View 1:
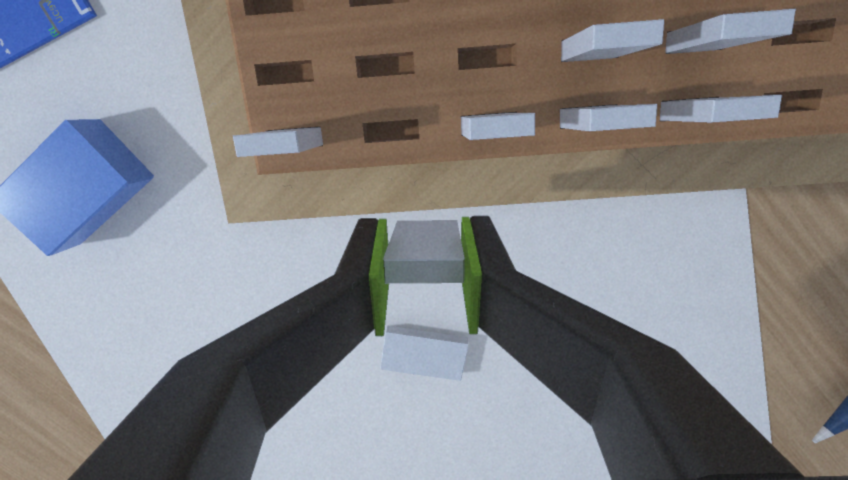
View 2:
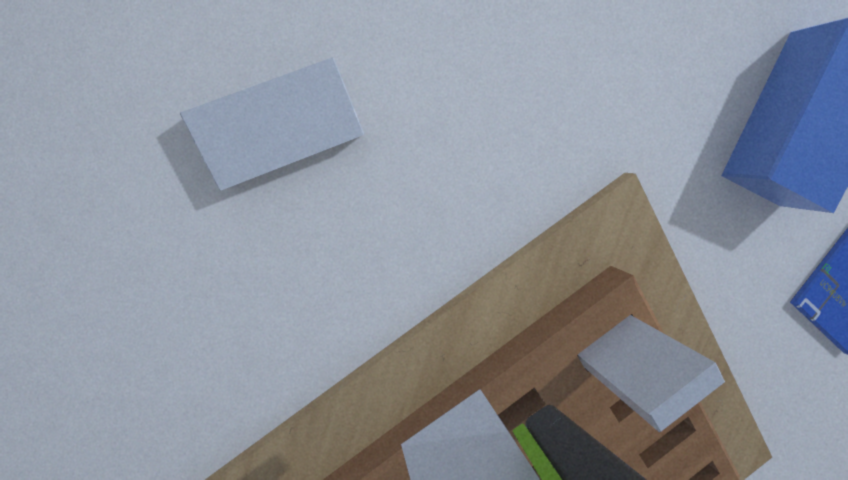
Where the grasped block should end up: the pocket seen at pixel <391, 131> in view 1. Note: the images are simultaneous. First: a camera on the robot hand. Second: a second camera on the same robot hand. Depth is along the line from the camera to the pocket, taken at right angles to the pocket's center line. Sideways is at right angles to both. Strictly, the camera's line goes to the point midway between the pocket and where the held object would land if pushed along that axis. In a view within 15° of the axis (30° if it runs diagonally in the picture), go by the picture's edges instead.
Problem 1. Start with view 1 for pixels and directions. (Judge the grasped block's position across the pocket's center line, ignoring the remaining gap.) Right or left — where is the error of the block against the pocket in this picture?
Right

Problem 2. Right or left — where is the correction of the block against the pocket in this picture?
Left

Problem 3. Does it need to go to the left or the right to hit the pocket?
left

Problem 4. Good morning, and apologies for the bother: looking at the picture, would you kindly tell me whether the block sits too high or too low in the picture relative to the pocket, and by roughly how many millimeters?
Too low, by 25.6 mm

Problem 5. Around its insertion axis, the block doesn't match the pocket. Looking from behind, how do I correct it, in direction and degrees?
Counter-clockwise by 2.9°

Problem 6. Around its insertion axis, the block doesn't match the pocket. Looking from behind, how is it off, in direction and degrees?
Clockwise by 2.9°
